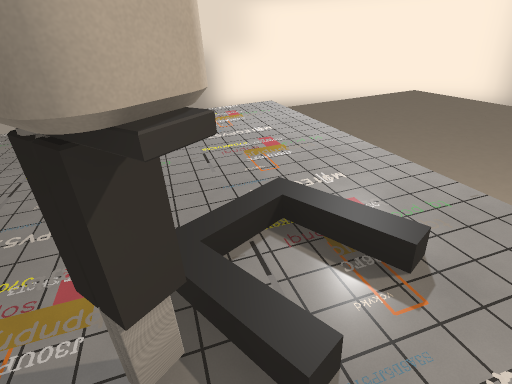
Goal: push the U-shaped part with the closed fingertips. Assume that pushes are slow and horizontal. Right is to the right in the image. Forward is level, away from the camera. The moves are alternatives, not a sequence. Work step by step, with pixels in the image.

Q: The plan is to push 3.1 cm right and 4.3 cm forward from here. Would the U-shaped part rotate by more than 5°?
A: Center of mass: (273, 241)
Path: (158, 367) to (231, 293)
Looking along the push, its line passes 0.1 cm right of the center of mass.
That leaves almost no lever to turn it.
Answer: No.

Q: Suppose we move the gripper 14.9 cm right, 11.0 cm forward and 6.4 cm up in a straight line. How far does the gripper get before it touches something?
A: Path of the gripper's tip: (158, 367) to (403, 141)
Height above the table: 0.5 cm to 7.0 cm
After 2.4 cm, a finger hits the U-shaped part at (220, 304).
Answer: About 2.4 cm

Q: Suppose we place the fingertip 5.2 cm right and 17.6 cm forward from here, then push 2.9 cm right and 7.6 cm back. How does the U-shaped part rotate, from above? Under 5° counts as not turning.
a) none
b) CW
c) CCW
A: Center of mass: (273, 241)
Path: (262, 190) to (303, 233)
Looking along the push, its line passes 2.7 cm left of the center of mass.
Pushing on the left turns it clockwise.
Answer: b

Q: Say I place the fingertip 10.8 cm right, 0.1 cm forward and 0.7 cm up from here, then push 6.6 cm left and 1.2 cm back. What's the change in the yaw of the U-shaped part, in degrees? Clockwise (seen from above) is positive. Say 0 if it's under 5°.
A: Center of mass: (273, 241)
Path: (395, 346) to (246, 377)
Looking along the push, its line passes 9.0 cm left of the center of mass.
Pushing on the left turns it clockwise.
Answer: 18

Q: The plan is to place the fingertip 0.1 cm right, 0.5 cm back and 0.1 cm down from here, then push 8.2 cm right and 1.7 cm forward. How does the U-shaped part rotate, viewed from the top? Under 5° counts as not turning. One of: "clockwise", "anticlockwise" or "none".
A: Center of mass: (273, 241)
Path: (156, 380) to (332, 339)
Looking along the push, its line passes 7.6 cm right of the center of mass.
Pushing on the right turns it counterclockwise.
Answer: anticlockwise
